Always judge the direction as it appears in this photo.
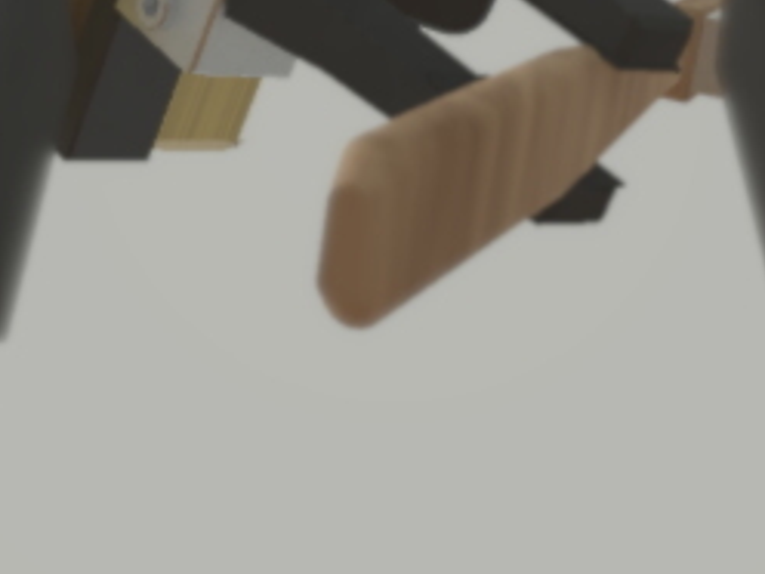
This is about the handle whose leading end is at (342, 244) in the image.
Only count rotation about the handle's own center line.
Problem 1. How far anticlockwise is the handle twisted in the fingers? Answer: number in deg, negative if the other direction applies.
16

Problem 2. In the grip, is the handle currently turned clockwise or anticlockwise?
Anticlockwise
